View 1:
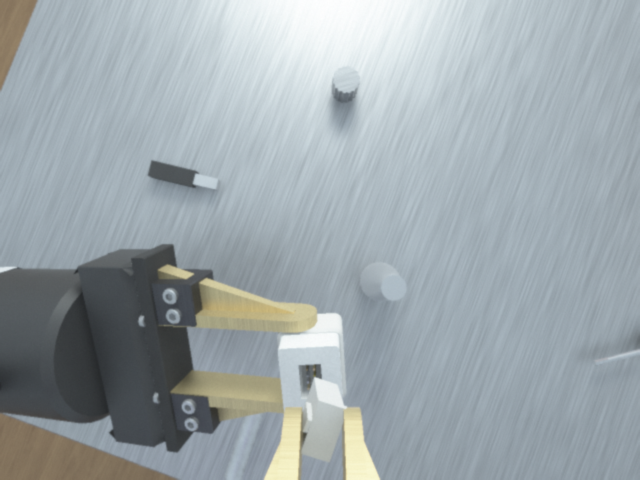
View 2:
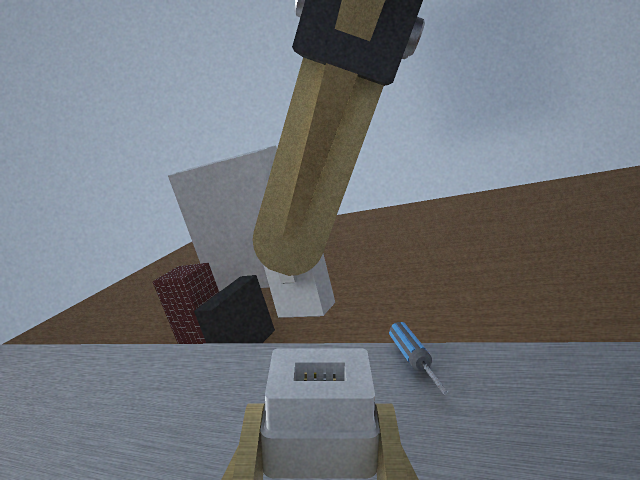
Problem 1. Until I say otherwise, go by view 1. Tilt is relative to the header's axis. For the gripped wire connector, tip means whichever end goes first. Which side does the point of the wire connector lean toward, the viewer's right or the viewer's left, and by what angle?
The viewer's left, 4°
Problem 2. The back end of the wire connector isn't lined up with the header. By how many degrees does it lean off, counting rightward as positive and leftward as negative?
+4°
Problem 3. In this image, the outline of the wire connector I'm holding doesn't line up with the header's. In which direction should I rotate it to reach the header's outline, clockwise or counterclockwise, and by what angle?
Counterclockwise, 24°.
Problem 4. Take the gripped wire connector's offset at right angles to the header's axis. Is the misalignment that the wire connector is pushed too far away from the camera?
No
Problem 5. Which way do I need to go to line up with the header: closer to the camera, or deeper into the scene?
Deeper into the scene.
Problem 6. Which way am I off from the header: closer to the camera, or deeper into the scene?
Closer to the camera.
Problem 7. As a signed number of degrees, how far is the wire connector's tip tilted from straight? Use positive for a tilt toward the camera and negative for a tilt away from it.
-14°
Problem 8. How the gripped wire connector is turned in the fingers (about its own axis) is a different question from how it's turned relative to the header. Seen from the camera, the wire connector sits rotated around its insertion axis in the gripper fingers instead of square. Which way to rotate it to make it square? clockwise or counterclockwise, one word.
counterclockwise
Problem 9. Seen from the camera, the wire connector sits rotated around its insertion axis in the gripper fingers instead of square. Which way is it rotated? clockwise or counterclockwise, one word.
clockwise
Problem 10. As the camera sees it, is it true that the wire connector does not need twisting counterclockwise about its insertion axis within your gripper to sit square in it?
No
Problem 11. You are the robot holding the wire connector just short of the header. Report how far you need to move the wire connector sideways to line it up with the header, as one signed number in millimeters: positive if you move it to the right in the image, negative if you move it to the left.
-2.9 mm
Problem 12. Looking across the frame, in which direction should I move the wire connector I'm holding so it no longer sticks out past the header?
To the left.
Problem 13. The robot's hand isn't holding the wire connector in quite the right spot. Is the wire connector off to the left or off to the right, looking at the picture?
It's off to the right.
